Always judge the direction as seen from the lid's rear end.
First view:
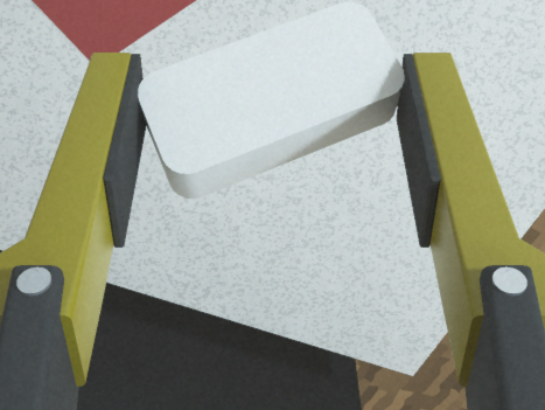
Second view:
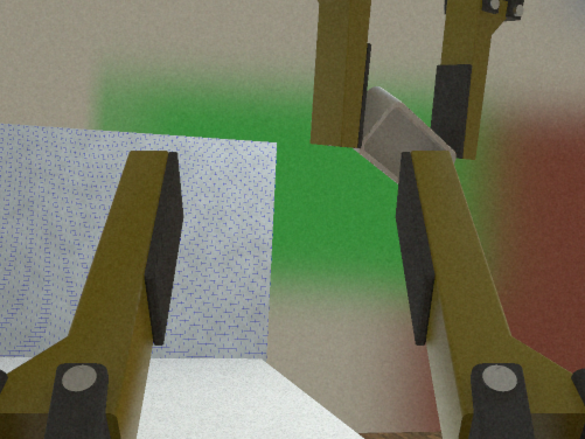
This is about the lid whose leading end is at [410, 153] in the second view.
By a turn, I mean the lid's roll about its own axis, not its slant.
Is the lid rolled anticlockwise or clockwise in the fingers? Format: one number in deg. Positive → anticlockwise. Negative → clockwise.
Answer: 23
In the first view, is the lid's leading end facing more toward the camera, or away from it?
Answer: Away
